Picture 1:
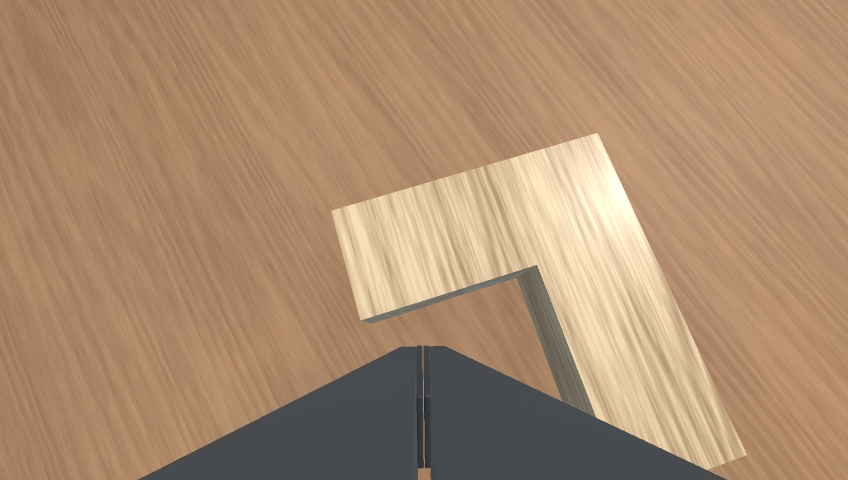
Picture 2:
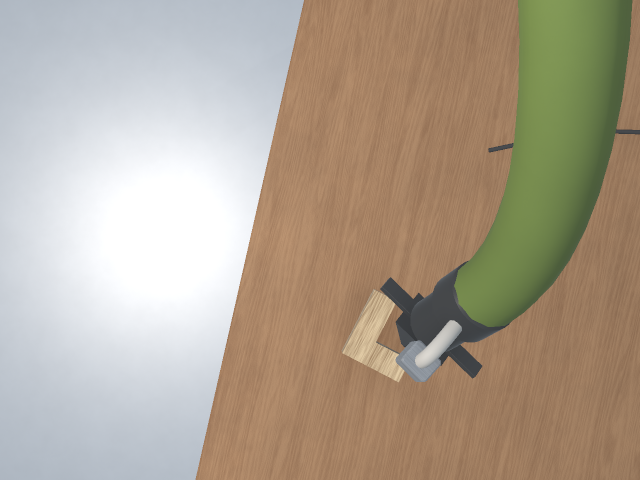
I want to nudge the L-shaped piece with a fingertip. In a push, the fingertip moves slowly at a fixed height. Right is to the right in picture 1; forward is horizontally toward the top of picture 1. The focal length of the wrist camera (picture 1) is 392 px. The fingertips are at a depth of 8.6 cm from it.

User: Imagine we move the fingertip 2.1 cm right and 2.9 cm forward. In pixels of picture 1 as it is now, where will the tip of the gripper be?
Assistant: [511, 248]

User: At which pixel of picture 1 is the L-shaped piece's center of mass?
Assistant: [534, 280]

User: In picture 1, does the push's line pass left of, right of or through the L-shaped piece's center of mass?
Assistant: Left of it

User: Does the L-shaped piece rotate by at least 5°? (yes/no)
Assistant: yes

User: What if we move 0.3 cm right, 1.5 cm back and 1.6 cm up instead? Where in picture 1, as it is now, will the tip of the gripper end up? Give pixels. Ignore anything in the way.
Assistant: [442, 479]

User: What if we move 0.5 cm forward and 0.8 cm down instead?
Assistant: [423, 355]

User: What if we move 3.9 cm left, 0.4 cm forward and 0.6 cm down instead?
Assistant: [260, 356]

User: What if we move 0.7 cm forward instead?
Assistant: [423, 343]

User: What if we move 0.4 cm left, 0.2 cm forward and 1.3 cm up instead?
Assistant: [400, 372]
